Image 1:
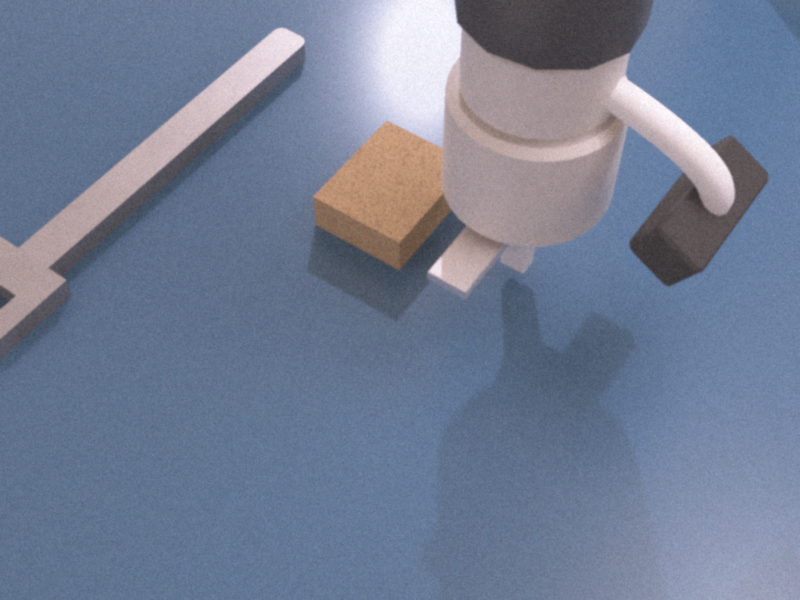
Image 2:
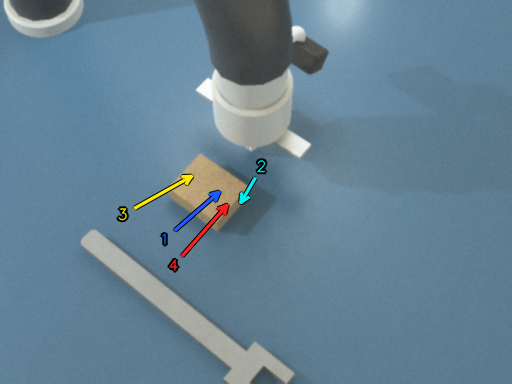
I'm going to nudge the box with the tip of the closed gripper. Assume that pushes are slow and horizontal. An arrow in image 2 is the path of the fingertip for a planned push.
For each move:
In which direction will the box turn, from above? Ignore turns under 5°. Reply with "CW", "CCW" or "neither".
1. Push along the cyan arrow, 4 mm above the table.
CW
